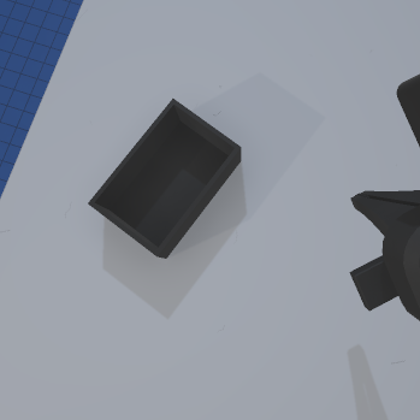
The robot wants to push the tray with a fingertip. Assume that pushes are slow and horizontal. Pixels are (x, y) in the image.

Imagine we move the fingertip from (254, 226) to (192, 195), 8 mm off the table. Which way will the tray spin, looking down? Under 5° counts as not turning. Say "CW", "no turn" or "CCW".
no turn
